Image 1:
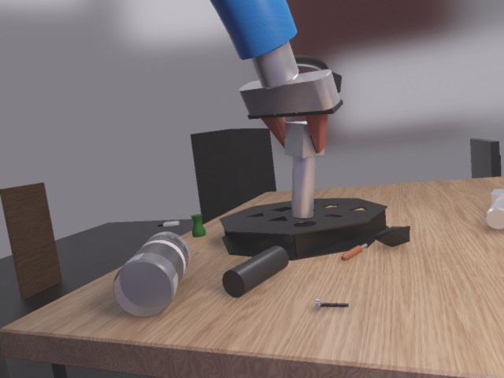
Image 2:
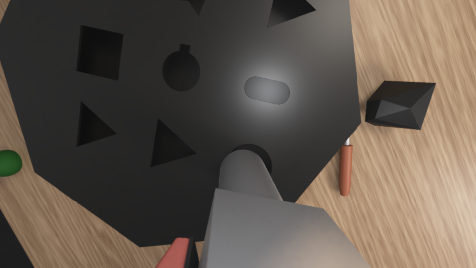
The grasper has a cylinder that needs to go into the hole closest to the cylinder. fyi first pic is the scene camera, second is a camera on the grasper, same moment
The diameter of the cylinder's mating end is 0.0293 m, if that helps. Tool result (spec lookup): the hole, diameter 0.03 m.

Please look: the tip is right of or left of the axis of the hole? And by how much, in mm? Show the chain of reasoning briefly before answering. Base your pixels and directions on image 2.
Tip at (242, 170), hole at (248, 166)
Gap along the axis ≈ 10.2 mm
Pushed straight in, it lands at (243, 166)
Its miss has a component of 4.8 px left
Scale that way ≈ 1.46 px/mm
Offset = 4.8 / 1.46 = 3.3 mm
So: 3.3 mm left
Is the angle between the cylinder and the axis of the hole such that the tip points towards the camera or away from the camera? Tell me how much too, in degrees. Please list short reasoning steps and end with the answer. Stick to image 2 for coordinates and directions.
Tip at (242, 170)
50 mm back along its center line: (249, 205)
If it were straight, that would be at (231, 204)
The difference has a component of 4.3 px towards the camera
At about 2.04 px/mm, that's 4.3 / 2.04 = 2.1 mm
Its rear end leans asin(2.1 / 50) = 2° that way, so its tip points away from the camera
So: 2° away
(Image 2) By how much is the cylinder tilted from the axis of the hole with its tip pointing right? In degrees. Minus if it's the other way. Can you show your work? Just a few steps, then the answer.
Tip at (242, 170)
50 mm back along its center line: (249, 205)
If it were straight, that would be at (231, 204)
The difference has a component of 17.1 px right
At about 2.2 px/mm, that's 17.1 / 2.2 = 7.8 mm
Its rear end leans asin(7.8 / 50) = 9° that way, so its tip points left
So: -9
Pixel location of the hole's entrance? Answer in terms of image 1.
(304, 223)
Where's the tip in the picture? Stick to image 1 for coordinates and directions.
(302, 216)
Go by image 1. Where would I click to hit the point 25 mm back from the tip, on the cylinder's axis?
(302, 198)
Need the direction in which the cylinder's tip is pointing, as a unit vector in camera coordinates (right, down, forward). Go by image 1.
[0.00, 0.97, 0.24]
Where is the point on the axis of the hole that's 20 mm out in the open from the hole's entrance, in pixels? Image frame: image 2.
(246, 176)
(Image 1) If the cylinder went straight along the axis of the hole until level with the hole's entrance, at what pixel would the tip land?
(302, 223)
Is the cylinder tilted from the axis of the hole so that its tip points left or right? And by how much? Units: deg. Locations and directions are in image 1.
7° left
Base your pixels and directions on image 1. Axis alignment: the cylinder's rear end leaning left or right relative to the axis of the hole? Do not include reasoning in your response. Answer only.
Right
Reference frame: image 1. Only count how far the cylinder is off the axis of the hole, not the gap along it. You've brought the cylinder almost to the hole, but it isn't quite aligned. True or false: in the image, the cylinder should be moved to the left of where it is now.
False
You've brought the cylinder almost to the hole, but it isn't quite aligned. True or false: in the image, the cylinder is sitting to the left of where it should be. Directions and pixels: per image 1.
True
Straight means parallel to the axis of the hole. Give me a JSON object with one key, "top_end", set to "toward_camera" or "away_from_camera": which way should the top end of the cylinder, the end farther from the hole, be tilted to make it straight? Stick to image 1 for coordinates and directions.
{"top_end": "away_from_camera"}
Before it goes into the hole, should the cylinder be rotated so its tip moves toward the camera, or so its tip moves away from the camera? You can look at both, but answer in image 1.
It should be rotated so its tip moves toward the camera.
